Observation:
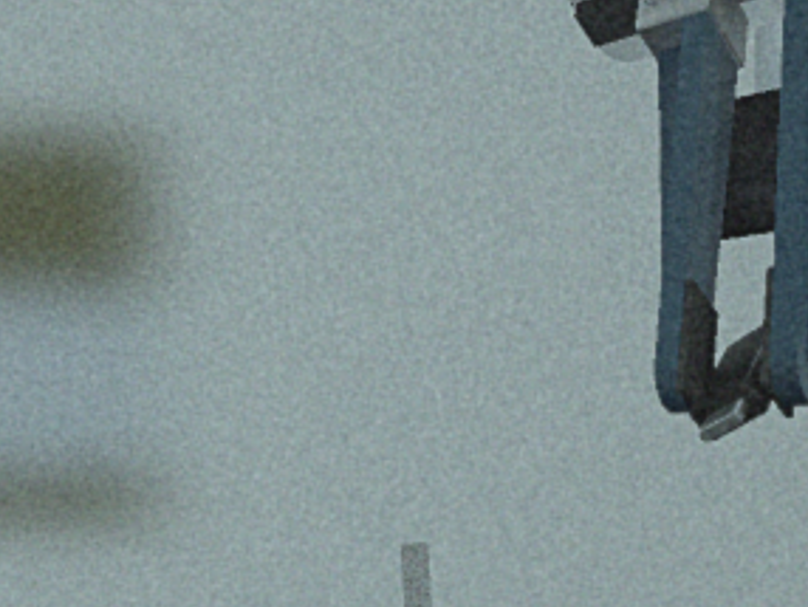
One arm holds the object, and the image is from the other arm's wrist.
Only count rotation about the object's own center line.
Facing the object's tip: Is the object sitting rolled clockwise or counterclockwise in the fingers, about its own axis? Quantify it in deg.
counterclockwise, 26°
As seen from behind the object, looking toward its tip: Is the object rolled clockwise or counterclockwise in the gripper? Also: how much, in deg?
clockwise, 26°
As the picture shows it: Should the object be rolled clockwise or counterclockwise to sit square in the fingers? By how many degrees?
clockwise, 26°
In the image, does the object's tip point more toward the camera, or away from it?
toward
